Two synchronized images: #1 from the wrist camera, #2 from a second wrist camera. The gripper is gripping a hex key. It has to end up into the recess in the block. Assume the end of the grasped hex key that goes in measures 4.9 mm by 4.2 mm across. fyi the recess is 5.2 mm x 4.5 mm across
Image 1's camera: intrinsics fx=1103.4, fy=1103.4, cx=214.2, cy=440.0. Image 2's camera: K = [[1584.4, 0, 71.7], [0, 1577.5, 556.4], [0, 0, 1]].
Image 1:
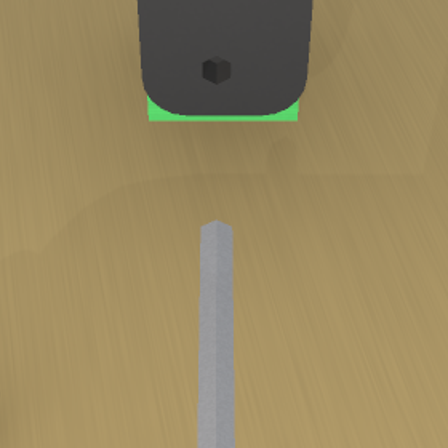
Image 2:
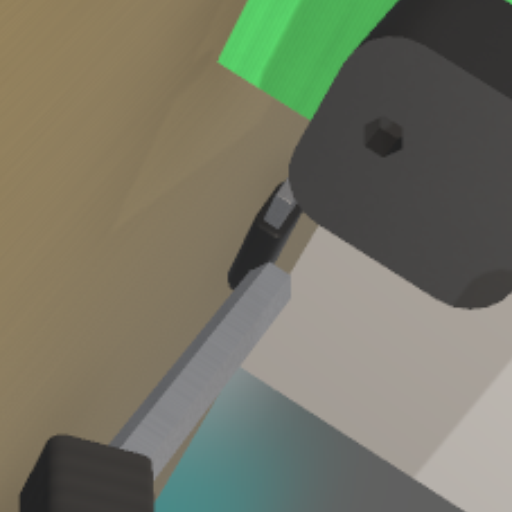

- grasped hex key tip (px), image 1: (216, 232)
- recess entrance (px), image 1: (216, 70)
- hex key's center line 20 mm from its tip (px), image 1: (216, 340)
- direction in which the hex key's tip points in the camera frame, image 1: [0.00, -0.79, 0.62]
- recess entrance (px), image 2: (383, 136)
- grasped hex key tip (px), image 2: (271, 283)
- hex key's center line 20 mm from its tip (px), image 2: (194, 381)
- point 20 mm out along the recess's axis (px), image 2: (328, 208)
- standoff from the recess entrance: 38 mm
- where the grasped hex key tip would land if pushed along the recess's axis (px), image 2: (383, 136)
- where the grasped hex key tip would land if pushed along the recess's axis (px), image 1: (216, 70)

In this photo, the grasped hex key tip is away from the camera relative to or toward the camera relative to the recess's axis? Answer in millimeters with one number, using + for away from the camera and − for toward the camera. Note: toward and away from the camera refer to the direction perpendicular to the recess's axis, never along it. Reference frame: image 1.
0
